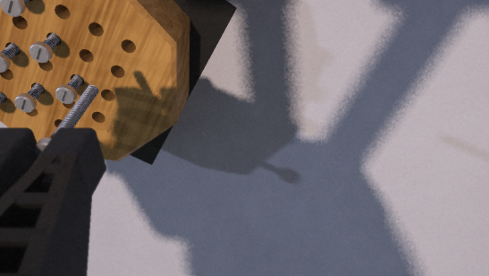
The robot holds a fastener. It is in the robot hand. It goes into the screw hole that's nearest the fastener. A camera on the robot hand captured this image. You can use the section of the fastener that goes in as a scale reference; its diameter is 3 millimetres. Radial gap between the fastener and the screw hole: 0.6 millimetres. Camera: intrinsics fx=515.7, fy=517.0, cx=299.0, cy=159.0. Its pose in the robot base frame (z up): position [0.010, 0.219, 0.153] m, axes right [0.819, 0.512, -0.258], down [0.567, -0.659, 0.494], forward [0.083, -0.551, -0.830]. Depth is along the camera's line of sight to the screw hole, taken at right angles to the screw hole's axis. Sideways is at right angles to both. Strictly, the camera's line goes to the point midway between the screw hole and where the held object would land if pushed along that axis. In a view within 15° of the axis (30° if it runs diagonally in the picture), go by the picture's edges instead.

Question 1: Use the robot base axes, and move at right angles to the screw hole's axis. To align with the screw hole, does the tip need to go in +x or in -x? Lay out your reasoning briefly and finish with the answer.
Move right ≈ 0.9 mm, along [0.96, -0.18, -0.24]
Move away from the camera ≈ -2.4 mm, along [-0.17, -0.98, 0.04]
x: 0.9 × 0.96 + -2.4 × -0.17 = 1.3 mm
So: +x
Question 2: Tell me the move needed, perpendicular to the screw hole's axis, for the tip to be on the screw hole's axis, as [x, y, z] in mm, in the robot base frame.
[1.2, 2.2, -0.3]
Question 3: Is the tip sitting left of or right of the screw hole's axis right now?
Left
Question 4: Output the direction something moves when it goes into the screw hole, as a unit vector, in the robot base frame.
[-0.24, 0.00, -0.97]
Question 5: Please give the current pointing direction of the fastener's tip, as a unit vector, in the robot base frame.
[-0.23, 0.05, -0.97]
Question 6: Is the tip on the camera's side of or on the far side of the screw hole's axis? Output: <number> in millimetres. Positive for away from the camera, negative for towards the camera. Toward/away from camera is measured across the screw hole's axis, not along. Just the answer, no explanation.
2.4
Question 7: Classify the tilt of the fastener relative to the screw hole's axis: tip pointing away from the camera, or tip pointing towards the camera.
Towards
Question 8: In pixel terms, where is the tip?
(93, 89)
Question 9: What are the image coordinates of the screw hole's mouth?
(128, 46)
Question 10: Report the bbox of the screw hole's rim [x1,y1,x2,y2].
[121, 39, 135, 53]
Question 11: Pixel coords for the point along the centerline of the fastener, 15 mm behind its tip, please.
(68, 123)
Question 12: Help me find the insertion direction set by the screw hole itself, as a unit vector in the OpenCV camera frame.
[0.05, -0.62, 0.79]
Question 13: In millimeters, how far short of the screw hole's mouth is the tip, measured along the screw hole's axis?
22.8 mm
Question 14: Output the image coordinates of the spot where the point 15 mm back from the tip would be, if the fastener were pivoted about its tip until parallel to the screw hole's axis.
(70, 121)
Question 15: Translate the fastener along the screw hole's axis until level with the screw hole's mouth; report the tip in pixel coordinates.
(121, 50)
